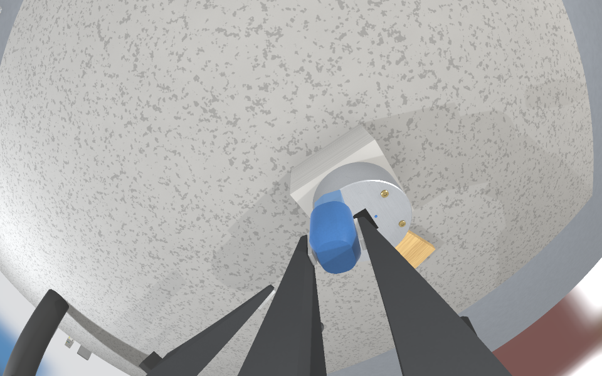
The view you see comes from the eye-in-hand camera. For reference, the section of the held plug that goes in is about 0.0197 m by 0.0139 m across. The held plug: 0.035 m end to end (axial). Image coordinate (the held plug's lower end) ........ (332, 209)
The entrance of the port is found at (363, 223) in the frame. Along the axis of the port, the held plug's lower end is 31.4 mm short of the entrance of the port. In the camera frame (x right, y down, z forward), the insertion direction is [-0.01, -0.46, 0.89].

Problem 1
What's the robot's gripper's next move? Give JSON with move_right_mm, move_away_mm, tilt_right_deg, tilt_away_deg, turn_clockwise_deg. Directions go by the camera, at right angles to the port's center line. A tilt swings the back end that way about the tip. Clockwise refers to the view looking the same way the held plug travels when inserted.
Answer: {"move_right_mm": 14.6, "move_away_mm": 39.1, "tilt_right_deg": 3, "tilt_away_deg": 1, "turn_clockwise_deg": -15}
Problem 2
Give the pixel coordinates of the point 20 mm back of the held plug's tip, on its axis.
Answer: (334, 234)
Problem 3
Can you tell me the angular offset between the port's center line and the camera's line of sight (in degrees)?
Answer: 38
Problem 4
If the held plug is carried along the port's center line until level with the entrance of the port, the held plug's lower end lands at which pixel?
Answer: (326, 181)
